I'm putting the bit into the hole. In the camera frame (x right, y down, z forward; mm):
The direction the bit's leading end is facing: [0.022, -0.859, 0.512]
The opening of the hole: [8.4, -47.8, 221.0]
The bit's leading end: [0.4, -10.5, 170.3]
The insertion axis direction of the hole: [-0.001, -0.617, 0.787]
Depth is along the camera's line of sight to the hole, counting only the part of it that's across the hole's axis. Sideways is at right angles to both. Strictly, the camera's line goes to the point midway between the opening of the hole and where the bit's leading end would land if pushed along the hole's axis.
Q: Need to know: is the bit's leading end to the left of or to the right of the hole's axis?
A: left
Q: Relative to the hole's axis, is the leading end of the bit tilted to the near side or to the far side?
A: near side
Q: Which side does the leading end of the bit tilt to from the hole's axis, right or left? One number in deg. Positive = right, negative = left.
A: 2
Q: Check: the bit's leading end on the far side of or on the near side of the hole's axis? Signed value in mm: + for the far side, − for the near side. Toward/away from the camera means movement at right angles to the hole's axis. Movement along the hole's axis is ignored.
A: -2.3
